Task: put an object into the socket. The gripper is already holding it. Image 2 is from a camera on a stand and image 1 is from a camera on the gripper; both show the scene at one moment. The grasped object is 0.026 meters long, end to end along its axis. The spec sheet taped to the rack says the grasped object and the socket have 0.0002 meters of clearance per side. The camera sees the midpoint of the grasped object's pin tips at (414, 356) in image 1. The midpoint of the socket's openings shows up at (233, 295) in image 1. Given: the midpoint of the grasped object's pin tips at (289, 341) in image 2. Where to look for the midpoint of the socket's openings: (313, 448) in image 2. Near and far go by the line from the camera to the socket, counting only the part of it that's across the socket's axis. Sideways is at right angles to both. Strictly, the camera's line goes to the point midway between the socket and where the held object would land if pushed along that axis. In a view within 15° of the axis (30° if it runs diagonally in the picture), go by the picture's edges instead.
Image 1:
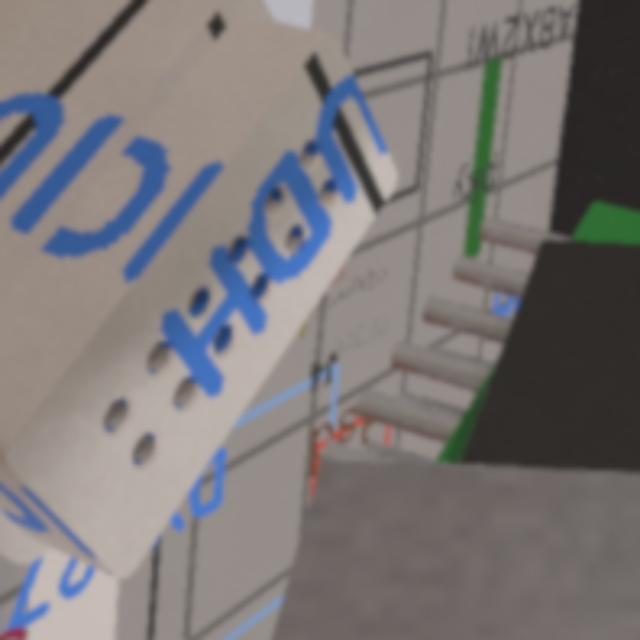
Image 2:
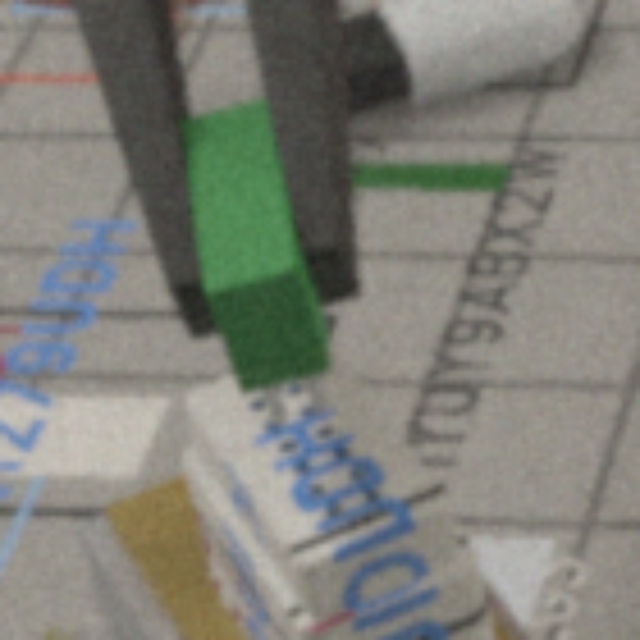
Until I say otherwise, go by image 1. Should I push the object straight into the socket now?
No. Swing the object's back end 3° toward the bottom of the picture and 8° to the near side, pivoting on its leading end. Turn it 17° counterclockwise, as seen from its back end. Then slide it straight in.
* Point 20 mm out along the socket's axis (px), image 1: (445, 370)
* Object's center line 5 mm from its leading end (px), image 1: (475, 374)
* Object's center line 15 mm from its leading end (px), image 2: (259, 256)
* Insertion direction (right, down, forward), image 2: [0.13, 0.82, 0.57]
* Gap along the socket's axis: 17.1 mm
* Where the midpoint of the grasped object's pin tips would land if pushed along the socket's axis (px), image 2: (314, 449)
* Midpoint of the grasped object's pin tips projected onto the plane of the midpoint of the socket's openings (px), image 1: (234, 293)

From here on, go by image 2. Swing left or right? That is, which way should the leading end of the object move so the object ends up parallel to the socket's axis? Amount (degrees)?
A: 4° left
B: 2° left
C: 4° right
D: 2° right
A
